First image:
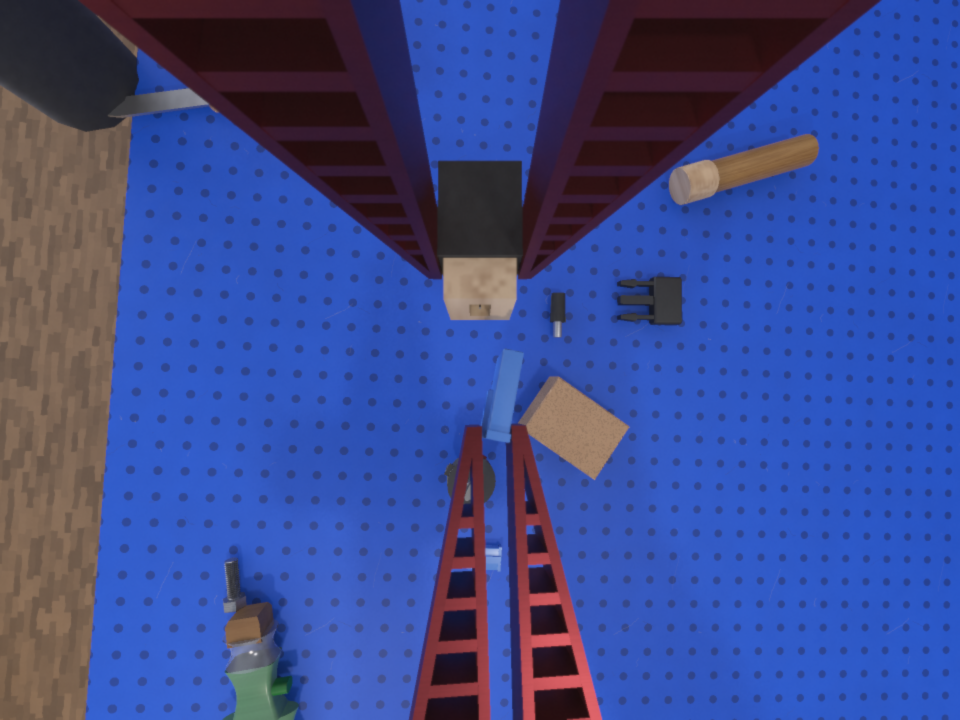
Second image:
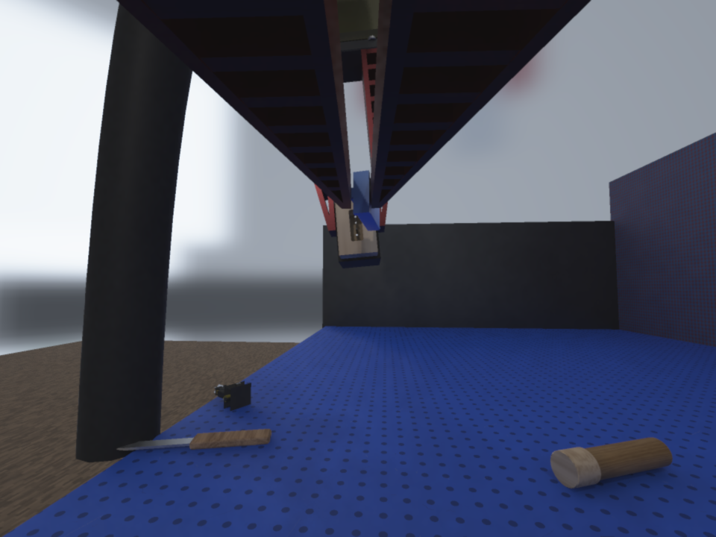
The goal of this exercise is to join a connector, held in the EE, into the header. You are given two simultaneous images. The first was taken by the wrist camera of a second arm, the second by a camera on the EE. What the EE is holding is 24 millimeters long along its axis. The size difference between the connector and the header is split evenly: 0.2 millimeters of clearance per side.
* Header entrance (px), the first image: (480, 310)
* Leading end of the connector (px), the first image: (509, 355)
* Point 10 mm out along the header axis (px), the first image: (480, 345)
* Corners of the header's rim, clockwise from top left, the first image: (468, 304), (491, 304), (489, 316), (470, 316)
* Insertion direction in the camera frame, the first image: [0.00, -0.99, 0.10]
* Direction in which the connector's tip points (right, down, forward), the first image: [0.19, -0.96, 0.19]
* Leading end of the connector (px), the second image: (373, 214)
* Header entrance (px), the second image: (356, 224)
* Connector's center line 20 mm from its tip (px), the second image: (363, 195)
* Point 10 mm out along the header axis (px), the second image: (354, 219)
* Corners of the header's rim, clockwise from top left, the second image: (348, 209), (360, 208), (363, 240), (351, 241)
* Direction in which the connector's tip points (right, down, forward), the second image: [0.24, 0.20, 0.95]
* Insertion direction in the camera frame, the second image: [0.04, 0.13, 0.99]
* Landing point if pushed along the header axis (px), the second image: (373, 222)
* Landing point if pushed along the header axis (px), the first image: (509, 310)

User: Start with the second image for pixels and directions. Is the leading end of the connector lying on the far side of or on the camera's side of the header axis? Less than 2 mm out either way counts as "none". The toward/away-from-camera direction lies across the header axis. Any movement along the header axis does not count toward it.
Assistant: none

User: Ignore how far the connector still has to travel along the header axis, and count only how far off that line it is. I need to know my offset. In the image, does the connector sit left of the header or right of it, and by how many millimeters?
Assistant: Right of it, 8 mm

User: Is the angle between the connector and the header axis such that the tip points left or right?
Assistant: Right

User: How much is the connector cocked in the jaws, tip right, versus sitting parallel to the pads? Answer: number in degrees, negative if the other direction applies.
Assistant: 13

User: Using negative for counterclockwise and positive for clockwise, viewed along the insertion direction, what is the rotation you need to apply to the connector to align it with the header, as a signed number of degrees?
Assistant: -4°

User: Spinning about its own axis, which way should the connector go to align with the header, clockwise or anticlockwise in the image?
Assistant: It should go anticlockwise.

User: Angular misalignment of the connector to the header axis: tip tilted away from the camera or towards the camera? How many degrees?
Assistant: Towards, 5°

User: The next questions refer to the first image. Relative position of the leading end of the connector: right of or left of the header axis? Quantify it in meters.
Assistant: Right, 0.008 m
